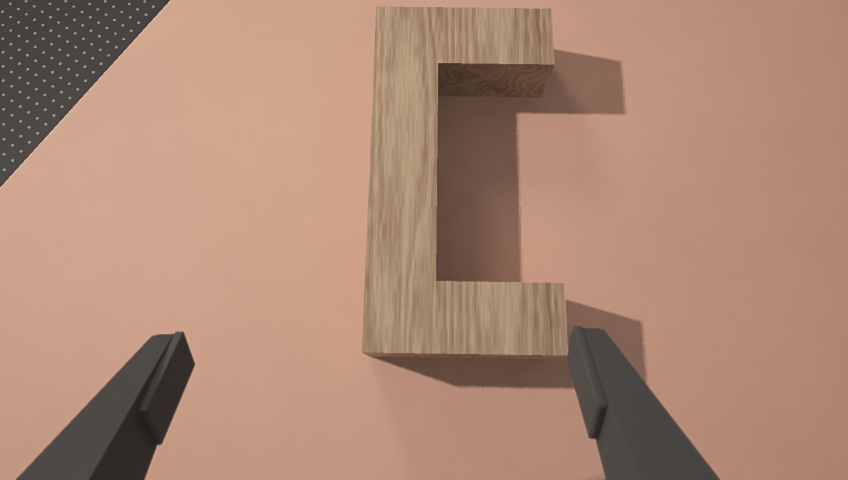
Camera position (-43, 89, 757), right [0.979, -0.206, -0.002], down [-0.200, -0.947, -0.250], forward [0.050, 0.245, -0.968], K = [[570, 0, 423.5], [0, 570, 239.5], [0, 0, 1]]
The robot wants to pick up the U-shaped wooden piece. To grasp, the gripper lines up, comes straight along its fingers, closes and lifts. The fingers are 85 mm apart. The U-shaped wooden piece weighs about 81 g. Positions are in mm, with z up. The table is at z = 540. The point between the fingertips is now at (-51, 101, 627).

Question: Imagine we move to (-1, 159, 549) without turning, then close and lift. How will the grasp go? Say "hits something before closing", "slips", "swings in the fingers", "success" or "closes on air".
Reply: hits something before closing

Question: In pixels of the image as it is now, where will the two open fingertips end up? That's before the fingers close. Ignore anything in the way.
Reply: (385, 183) and (605, 180)

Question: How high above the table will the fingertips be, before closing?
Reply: 9 mm
